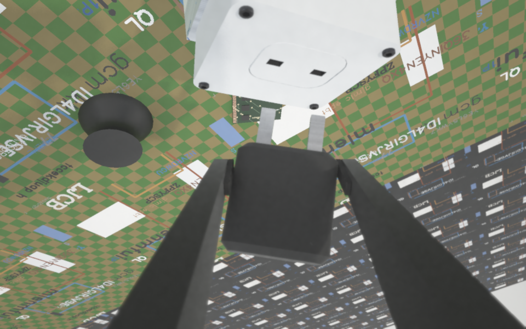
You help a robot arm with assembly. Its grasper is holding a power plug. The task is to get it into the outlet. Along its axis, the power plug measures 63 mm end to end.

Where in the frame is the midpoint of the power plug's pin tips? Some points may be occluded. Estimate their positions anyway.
(293, 113)
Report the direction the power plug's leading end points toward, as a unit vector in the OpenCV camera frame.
[0.15, -0.94, 0.31]
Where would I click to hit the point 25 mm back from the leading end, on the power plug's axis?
(286, 165)
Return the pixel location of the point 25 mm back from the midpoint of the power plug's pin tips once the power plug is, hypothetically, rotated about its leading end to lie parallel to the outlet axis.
(294, 167)
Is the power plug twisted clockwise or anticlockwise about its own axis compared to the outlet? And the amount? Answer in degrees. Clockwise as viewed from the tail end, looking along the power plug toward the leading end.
23° anticlockwise
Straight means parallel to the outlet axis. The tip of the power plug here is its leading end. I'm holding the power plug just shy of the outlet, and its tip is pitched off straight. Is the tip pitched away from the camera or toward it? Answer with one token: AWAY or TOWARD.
AWAY
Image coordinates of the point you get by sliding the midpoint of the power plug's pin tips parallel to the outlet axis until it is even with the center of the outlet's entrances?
(292, 72)
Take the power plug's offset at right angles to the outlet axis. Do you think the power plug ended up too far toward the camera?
No
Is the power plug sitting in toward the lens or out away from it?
out
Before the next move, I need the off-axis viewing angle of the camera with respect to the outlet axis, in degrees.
60
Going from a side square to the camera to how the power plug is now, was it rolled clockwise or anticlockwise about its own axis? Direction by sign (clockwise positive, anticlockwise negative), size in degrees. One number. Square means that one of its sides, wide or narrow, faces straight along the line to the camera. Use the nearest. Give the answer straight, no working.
1
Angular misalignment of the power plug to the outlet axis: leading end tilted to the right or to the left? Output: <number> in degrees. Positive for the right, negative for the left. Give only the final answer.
8
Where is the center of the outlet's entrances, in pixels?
(297, 68)
